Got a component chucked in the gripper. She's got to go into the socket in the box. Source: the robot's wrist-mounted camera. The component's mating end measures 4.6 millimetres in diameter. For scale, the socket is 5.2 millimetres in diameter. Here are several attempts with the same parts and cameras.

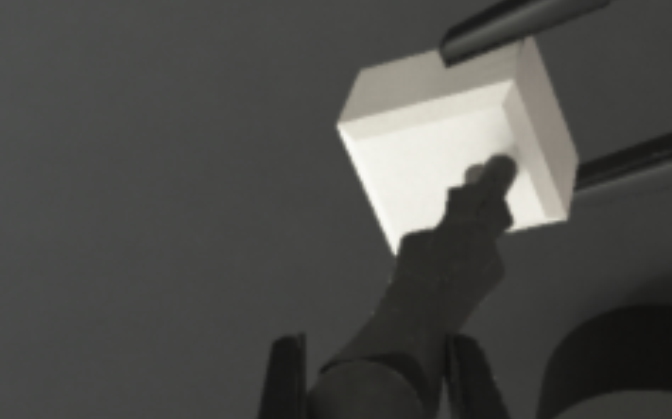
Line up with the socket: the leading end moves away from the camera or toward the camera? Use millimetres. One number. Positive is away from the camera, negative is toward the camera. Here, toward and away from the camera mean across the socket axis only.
+3

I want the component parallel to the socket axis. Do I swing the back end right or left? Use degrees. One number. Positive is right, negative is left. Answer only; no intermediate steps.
+7

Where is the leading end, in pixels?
(501, 168)

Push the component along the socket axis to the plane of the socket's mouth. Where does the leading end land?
(502, 166)

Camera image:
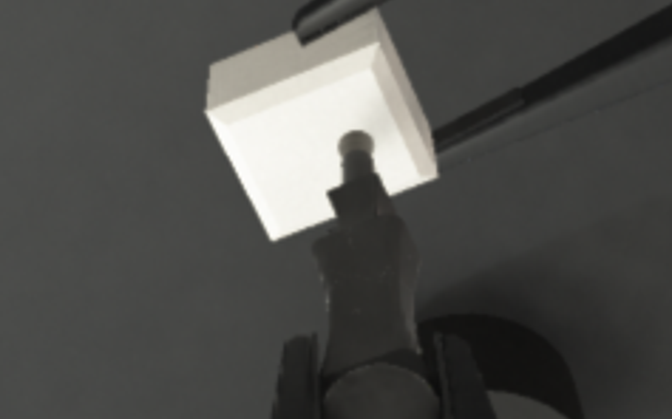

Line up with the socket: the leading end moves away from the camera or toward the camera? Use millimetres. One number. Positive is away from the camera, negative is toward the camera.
0

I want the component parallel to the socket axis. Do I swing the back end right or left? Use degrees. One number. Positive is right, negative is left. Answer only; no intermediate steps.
0

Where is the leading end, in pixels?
(357, 163)

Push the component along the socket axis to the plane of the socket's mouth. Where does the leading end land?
(356, 147)

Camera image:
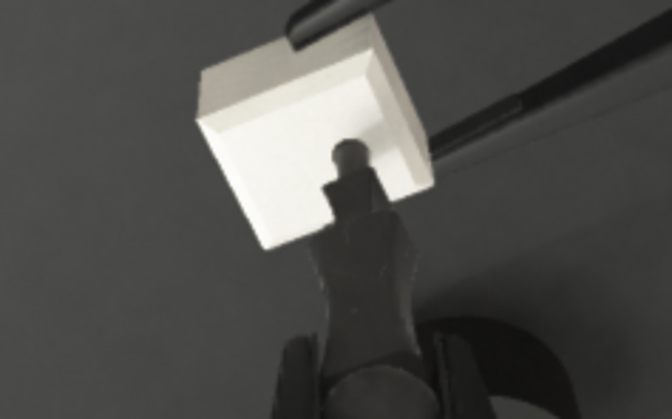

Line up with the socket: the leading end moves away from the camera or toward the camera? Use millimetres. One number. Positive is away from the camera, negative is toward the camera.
0

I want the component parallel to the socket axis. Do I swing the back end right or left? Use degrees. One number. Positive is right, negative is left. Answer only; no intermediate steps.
0

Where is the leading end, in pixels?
(352, 156)

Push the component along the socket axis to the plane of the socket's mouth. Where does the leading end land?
(352, 155)

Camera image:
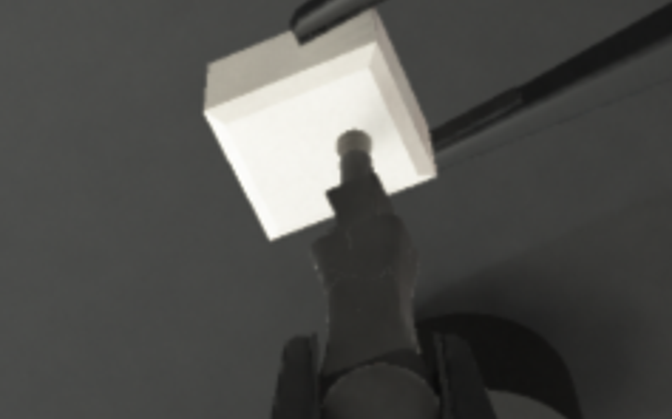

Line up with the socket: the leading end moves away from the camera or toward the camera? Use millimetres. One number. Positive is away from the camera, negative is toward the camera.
0

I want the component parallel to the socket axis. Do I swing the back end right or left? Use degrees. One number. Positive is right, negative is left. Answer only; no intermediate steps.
0

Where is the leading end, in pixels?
(356, 163)

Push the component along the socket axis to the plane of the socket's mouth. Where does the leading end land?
(354, 146)

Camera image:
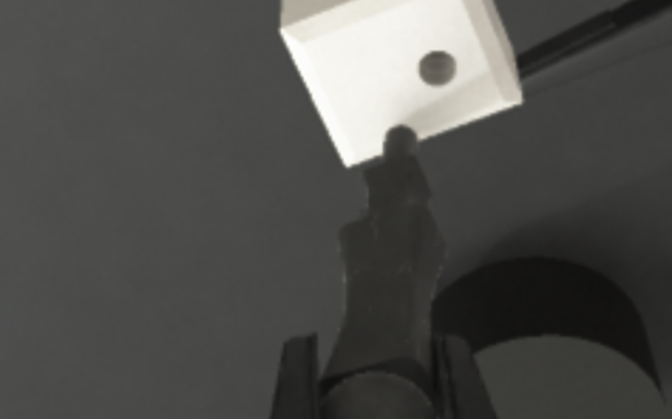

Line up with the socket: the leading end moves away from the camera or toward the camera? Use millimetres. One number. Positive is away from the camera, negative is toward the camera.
-10

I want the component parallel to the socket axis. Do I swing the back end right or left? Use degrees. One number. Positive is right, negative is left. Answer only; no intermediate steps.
+4

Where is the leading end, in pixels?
(401, 139)

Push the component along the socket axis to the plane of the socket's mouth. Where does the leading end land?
(400, 137)

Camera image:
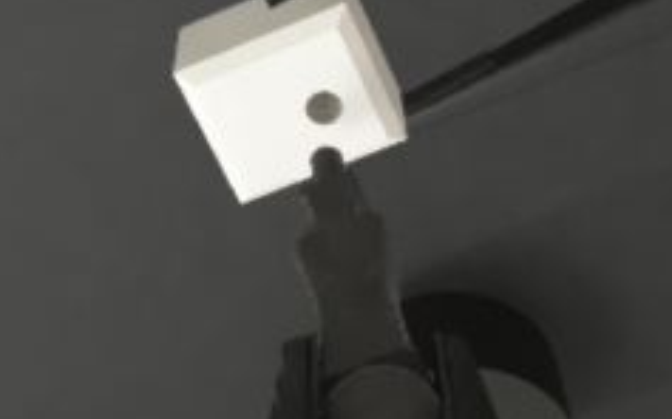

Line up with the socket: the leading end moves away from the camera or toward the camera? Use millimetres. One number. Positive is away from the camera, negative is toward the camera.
-4

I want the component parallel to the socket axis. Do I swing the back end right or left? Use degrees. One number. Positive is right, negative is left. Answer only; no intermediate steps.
-4

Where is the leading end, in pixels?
(326, 159)

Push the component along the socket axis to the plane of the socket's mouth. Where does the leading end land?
(324, 134)

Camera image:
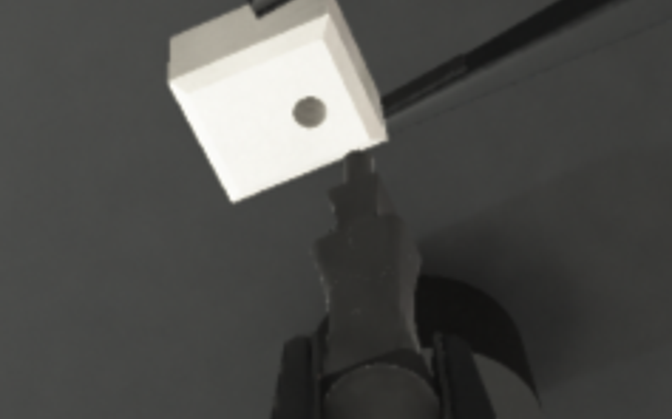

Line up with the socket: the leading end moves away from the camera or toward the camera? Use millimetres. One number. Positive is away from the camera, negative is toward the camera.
+2

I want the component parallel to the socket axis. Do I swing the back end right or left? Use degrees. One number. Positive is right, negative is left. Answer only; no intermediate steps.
+2

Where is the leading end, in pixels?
(357, 163)

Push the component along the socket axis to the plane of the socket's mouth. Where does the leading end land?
(347, 96)

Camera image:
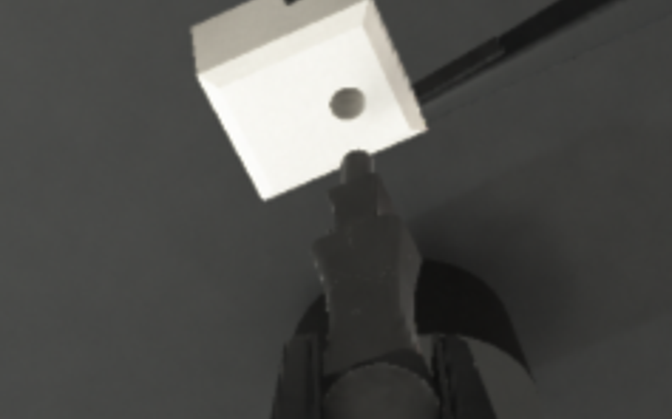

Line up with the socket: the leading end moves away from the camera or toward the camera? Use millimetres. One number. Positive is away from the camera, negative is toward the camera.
-4

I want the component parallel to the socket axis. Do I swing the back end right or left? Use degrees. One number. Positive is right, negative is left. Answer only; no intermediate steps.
+5

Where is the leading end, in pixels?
(357, 163)

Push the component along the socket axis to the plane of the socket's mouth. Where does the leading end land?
(348, 130)
